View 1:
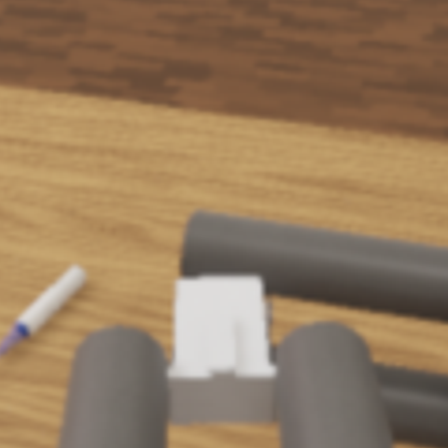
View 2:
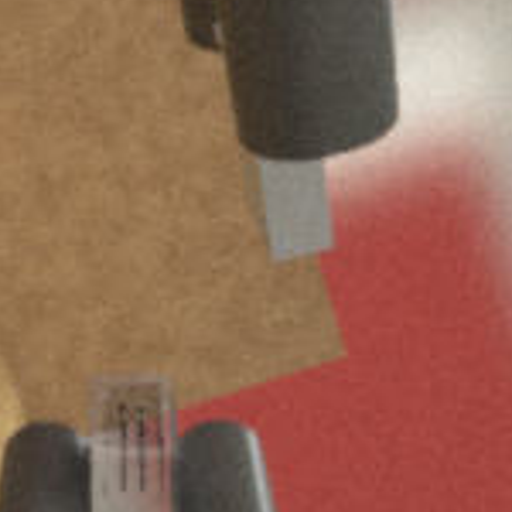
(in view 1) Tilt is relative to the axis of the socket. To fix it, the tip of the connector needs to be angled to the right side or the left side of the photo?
It needs to be angled to the right side.

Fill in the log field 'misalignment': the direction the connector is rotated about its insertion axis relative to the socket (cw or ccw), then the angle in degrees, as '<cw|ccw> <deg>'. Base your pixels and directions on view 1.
ccw 6

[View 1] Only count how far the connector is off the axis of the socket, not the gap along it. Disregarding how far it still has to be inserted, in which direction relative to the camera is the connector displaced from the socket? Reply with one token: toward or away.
toward

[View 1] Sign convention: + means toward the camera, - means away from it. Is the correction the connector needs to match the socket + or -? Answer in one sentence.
The correction is -.

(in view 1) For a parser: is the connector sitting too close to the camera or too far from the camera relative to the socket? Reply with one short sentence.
It is too close to the camera.

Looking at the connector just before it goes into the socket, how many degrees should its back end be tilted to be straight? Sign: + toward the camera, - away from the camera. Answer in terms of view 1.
+11°
